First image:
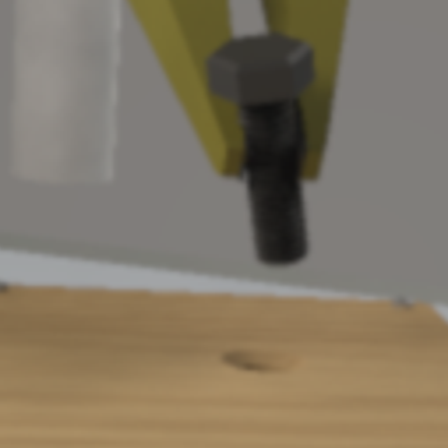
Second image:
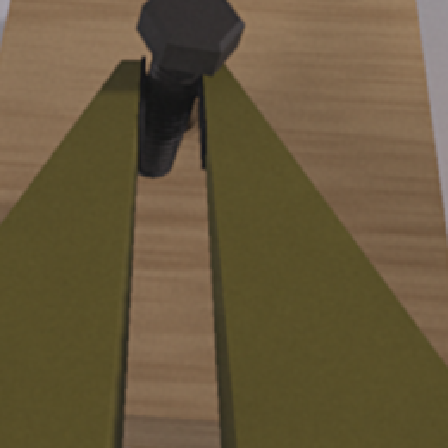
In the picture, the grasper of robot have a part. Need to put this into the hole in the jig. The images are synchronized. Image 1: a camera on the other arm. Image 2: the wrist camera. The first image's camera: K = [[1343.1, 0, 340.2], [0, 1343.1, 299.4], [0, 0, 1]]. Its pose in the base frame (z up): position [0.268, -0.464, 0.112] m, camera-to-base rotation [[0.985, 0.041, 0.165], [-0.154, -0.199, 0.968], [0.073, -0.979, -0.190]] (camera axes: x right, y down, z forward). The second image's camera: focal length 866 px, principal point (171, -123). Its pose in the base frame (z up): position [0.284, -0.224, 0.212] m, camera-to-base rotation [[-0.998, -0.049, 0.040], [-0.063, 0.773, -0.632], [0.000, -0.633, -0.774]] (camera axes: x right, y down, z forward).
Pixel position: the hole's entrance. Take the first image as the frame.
(264, 360)
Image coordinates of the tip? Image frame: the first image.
(282, 254)
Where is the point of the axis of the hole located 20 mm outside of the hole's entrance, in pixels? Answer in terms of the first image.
(274, 213)
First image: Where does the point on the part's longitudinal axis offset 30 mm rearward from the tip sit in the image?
(259, 55)
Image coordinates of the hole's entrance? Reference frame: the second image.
(175, 106)
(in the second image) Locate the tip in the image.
(148, 158)
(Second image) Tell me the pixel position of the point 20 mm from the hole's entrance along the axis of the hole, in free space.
(175, 52)
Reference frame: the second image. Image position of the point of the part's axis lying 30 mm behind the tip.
(193, 16)
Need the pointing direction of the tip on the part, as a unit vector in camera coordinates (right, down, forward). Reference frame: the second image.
[-0.22, 0.81, 0.54]
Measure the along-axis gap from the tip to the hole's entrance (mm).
12 mm
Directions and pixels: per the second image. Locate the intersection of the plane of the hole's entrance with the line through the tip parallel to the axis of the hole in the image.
(150, 186)
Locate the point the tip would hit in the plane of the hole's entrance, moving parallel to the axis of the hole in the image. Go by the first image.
(277, 337)
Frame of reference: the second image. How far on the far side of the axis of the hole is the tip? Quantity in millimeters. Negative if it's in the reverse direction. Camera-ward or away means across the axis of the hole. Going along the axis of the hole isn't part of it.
-14
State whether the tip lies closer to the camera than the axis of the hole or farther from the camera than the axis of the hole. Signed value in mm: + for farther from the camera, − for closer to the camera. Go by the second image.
-14
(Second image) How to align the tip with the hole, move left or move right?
right
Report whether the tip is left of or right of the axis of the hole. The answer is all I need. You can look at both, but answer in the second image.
left
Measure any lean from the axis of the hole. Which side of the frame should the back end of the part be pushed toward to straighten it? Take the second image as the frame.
Left
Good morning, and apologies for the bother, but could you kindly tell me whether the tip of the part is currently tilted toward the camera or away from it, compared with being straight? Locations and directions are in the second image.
Toward
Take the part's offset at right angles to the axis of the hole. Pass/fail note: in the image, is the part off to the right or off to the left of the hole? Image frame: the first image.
Off to the right
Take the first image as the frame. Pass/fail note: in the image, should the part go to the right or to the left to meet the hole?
To the left
